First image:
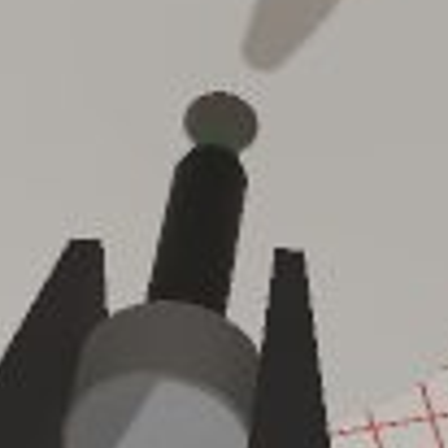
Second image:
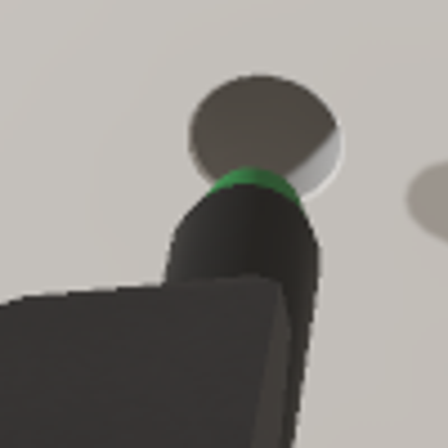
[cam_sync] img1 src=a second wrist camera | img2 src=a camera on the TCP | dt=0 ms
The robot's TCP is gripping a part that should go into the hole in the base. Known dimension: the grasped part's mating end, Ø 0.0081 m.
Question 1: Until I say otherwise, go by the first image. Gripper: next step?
It's lined up and straight, so push it straight in.
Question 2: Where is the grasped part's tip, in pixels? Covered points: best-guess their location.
[214, 156]
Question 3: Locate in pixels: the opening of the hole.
[221, 124]
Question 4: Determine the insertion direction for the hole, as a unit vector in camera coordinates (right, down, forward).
[0.02, -0.60, 0.80]
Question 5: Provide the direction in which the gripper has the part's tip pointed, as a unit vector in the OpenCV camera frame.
[0.02, -0.60, 0.80]
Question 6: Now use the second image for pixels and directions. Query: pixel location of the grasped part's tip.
[254, 207]
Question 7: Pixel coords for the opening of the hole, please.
[266, 142]
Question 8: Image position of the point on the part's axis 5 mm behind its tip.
[245, 259]
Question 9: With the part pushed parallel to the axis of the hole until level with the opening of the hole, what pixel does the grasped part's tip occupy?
[266, 141]
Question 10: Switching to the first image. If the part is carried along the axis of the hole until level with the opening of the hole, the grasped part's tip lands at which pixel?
[221, 124]
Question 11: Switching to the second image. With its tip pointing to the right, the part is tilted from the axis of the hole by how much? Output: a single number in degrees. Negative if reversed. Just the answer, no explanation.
0
